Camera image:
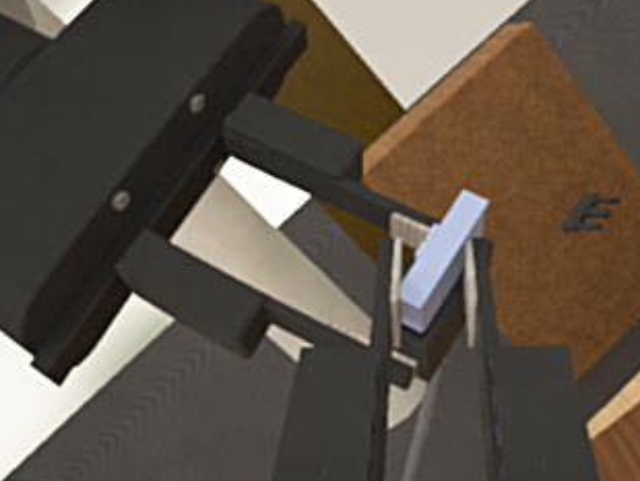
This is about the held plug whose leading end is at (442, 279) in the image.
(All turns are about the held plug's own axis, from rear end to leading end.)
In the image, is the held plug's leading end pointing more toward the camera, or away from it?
away
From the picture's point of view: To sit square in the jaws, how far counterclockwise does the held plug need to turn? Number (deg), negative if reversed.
30
